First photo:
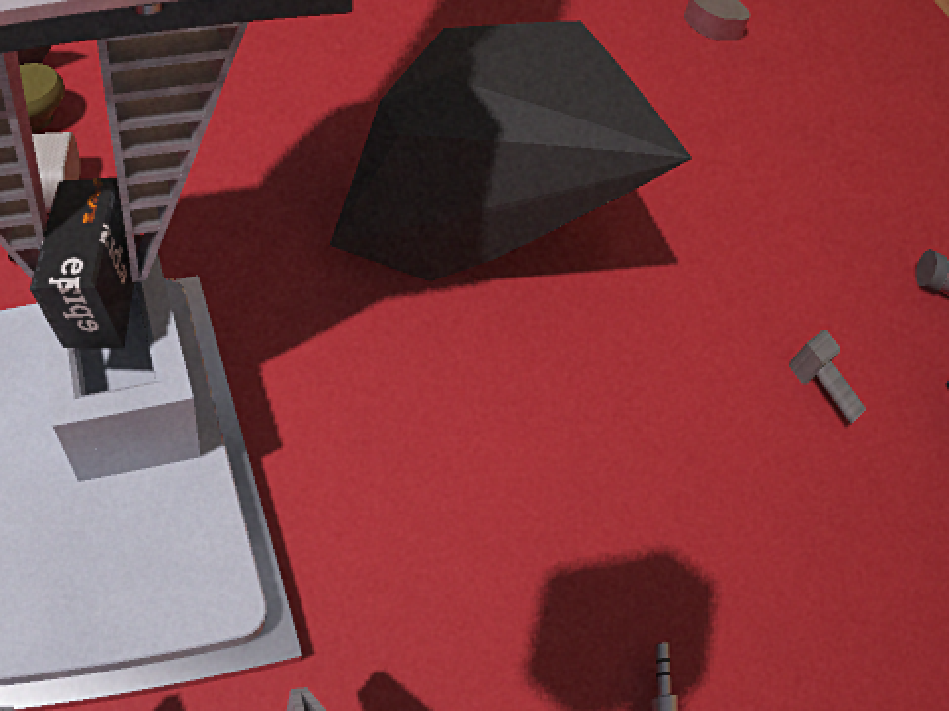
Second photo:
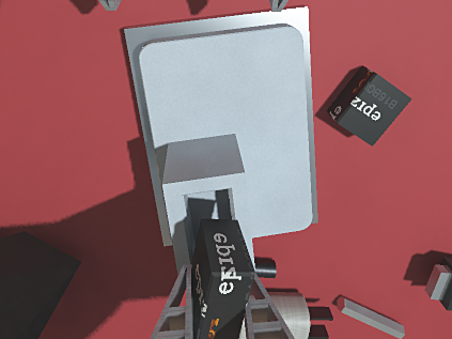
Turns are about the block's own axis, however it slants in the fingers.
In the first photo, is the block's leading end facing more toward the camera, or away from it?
away
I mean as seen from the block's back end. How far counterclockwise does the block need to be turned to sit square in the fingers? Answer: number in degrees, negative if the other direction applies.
14
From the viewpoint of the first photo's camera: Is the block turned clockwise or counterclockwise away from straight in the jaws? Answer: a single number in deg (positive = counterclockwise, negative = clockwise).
-14
